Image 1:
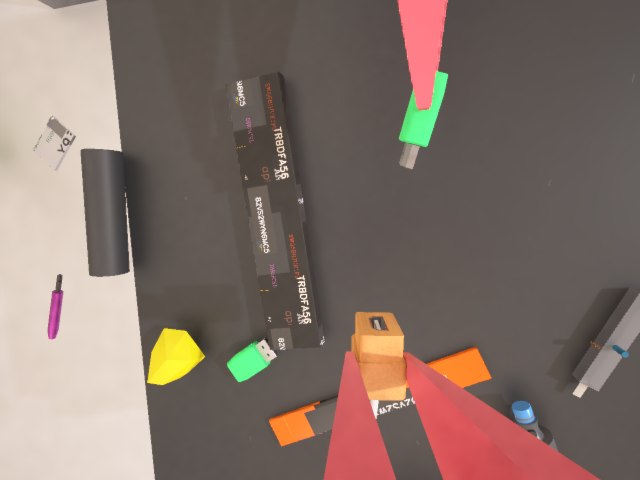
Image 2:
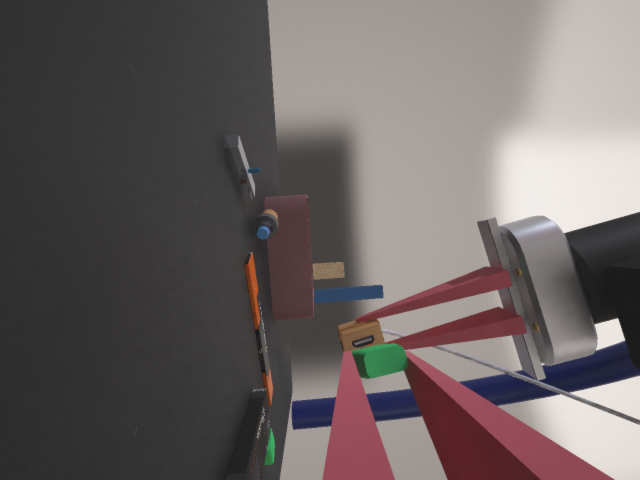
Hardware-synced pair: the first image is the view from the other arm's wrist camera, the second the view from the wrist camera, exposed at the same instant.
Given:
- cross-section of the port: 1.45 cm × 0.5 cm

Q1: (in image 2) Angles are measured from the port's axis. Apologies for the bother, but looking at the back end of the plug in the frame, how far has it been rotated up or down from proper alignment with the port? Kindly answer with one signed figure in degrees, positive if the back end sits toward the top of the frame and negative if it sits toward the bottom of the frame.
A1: +15°

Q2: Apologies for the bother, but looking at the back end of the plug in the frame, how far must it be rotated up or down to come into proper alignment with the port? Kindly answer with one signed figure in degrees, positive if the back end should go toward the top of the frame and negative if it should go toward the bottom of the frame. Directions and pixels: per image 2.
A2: -15°

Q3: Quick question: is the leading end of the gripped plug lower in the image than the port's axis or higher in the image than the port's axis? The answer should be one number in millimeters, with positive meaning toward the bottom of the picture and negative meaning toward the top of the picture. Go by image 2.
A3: -8
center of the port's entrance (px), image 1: [377, 323]

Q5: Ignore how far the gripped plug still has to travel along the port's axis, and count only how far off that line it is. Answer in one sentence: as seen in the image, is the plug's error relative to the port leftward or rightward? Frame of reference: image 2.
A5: Its error is leftward.

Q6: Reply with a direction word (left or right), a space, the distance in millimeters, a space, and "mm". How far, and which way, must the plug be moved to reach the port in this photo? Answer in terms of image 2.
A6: right 9 mm
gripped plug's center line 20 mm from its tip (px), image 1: [421, 113]
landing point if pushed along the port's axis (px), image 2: [349, 329]
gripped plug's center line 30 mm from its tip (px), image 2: [382, 360]
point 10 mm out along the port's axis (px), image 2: [365, 346]
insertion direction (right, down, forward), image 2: [-0.03, 0.05, 1.00]

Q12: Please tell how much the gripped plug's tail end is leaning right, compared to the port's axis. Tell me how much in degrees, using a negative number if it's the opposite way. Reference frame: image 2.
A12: +9

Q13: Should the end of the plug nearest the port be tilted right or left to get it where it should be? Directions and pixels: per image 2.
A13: right
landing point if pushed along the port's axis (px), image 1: [399, 317]

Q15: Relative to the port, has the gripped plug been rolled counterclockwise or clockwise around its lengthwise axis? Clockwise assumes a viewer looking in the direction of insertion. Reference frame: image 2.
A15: clockwise

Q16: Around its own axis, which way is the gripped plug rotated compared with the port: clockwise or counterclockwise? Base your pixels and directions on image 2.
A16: clockwise
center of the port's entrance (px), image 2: [363, 341]
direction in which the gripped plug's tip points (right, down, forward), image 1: [-0.23, 0.92, 0.33]
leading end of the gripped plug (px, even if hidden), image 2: [361, 359]
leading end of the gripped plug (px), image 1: [405, 166]
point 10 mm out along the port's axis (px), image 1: [378, 298]

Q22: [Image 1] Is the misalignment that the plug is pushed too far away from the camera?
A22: Yes

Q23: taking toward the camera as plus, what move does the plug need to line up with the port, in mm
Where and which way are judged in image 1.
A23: +8 mm
